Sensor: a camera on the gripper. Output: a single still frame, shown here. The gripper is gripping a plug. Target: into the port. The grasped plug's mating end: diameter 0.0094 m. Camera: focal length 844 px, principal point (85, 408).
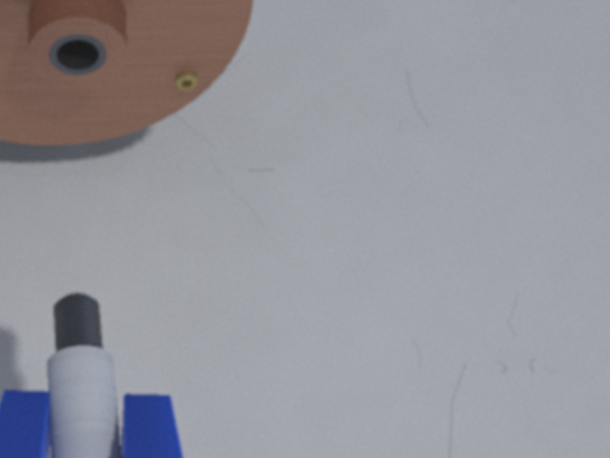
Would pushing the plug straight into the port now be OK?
Not yet. Swing the plug's back end 3° left and 7° away from the camera, pivoting on its leading end. Shift the plug 1.1 mm right and 1.3 mm away from the camera. Then guide it straight in.
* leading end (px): (75, 301)
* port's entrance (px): (77, 55)
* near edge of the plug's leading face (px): (75, 292)
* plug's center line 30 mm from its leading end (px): (85, 438)
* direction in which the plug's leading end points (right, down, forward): [-0.06, -0.90, 0.43]
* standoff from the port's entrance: 61.8 mm
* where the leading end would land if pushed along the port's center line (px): (72, 51)
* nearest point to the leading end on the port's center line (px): (81, 304)
